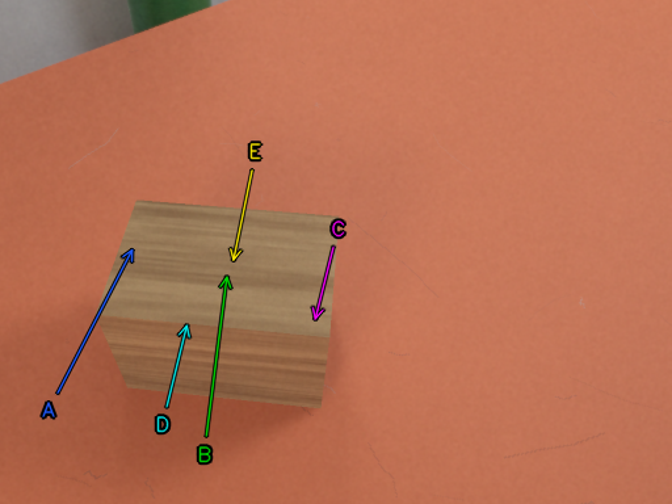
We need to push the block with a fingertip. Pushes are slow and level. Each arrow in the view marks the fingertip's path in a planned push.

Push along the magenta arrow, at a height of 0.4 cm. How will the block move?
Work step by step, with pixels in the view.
The push goes from (333, 246) to (315, 318).
In the view, it goes mostly down.
The center of mass is at (229, 305). Projected to the push's height, it's at (232, 335).
The push's line passes right of the center of mass.
Pushing down, right of the center of mass, turns it clockwise.
Answer: It slides, and turns clockwise by about 20° (seen from above).
